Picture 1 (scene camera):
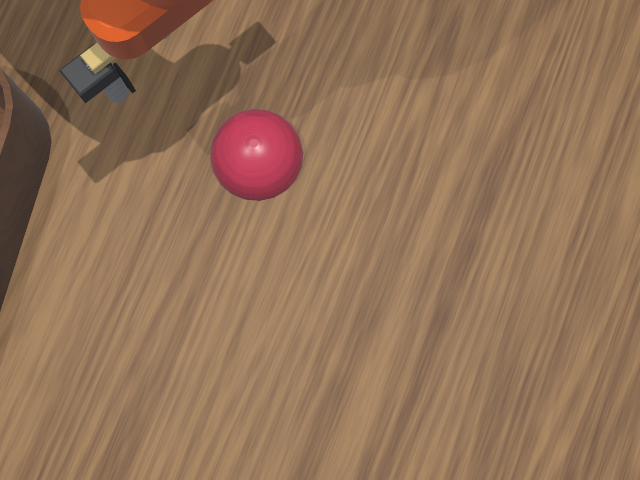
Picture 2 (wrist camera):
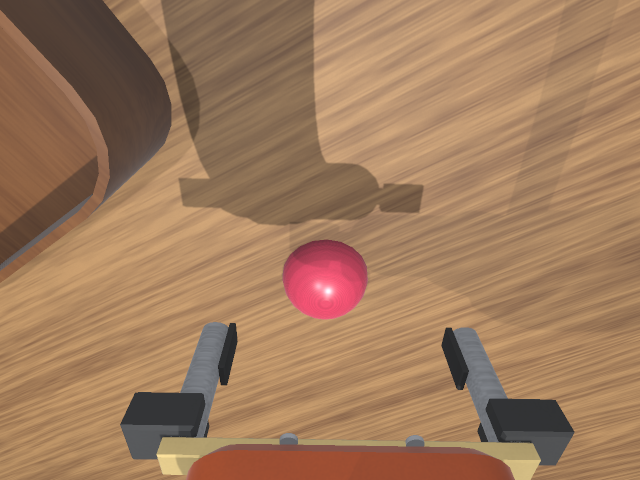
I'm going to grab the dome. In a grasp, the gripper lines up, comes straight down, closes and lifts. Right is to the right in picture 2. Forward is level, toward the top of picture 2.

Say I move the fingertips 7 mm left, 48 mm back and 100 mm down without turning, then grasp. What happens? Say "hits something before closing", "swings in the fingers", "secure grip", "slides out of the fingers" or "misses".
secure grip

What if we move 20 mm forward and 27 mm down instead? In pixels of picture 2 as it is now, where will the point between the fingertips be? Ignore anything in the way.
[338, 255]

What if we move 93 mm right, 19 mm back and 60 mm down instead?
[503, 281]

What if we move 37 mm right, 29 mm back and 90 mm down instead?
[391, 265]

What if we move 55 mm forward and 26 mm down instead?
[341, 179]
